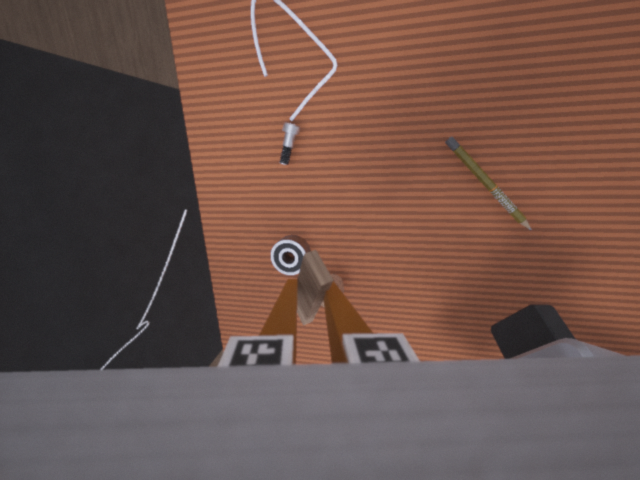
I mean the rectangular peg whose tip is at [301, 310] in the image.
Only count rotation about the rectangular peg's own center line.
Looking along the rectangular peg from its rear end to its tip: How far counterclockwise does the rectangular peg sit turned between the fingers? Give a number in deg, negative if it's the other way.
26
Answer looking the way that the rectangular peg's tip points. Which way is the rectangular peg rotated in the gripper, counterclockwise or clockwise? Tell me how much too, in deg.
26° counterclockwise
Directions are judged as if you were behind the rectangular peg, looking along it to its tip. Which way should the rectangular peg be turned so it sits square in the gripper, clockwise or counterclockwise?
clockwise
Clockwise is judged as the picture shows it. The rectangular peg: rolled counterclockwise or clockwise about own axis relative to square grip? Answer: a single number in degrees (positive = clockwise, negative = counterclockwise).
-26
